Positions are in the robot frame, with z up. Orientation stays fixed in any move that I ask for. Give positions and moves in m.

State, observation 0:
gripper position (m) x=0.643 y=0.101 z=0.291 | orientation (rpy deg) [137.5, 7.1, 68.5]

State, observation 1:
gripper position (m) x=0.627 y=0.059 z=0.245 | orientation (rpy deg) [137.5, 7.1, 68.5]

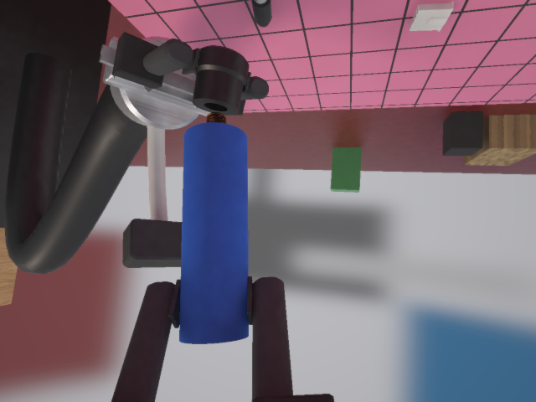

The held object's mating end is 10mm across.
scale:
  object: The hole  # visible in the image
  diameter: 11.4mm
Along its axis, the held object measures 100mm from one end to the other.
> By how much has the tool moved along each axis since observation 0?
x=-0.016 y=-0.042 z=-0.046
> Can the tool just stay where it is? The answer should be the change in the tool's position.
x=0.000 y=0.000 z=0.000
